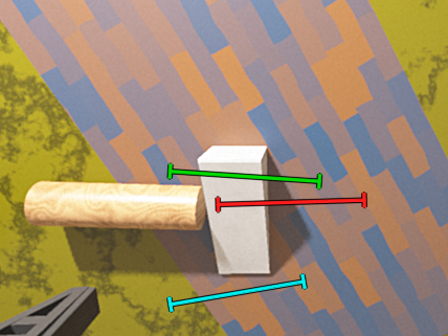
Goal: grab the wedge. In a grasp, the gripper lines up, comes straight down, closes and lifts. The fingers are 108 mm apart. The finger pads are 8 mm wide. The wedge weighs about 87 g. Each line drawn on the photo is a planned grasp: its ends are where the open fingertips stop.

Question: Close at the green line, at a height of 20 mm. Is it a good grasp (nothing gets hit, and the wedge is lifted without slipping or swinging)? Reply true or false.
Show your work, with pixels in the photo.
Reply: Open fingertips: [170, 171] and [319, 181]
Way in: clear.
The fingers overlap it by 17 mm from their tips.
Width at the pads: 40 mm
Once gripped, the pads press on it head-on.
Weight: about 87 g
Center of mass: [238, 199], 20 mm horizontally from the middle of where it's gripped
The pads can hold that.
Answer: true
